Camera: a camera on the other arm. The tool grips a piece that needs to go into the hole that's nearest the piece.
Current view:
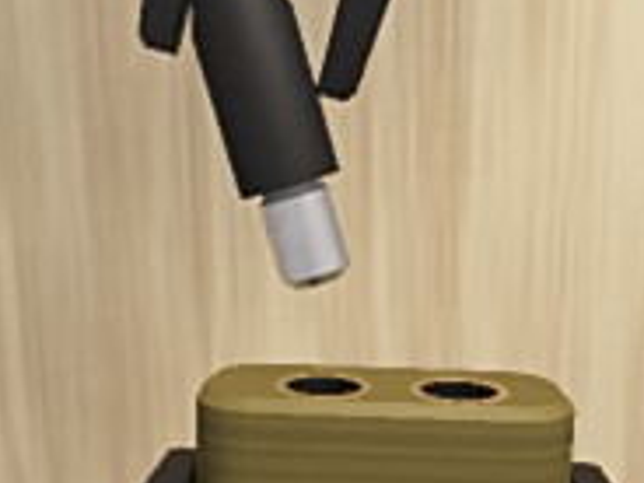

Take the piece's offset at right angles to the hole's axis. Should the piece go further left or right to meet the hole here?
right
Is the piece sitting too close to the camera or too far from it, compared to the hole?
Too far
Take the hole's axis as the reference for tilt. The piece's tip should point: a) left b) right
a
